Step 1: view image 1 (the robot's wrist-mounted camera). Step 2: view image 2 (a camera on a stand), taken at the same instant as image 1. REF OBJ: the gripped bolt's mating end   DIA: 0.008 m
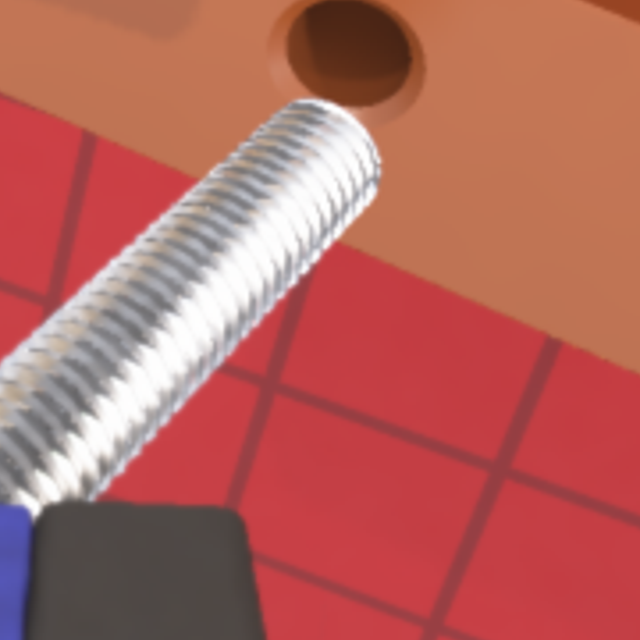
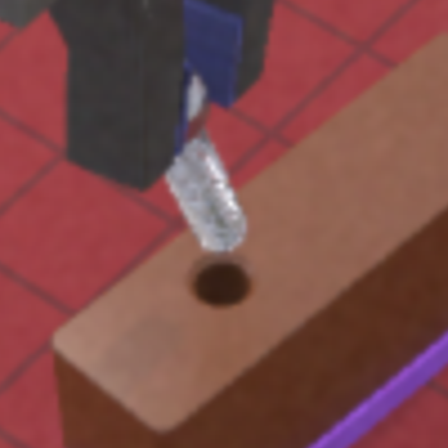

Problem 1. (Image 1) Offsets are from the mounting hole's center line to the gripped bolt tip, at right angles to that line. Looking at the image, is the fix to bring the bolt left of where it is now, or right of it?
The fix is to bring it left.

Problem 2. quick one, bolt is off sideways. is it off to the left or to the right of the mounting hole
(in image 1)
to the right

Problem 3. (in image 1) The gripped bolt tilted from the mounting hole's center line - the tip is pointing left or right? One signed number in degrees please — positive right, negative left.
+17
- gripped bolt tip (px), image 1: [326, 152]
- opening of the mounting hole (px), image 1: [345, 61]
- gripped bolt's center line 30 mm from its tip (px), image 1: [40, 436]
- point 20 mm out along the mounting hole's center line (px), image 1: [284, 234]
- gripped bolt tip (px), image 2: [221, 229]
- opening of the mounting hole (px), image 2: [222, 279]
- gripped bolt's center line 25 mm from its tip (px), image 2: [188, 158]
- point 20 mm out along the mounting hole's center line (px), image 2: [216, 194]
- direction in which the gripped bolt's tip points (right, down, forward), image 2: [0.12, 0.42, 0.90]
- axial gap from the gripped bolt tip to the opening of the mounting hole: 11.1 mm
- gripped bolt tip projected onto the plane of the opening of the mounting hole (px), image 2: [224, 276]
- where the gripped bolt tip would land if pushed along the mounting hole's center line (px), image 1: [356, 62]
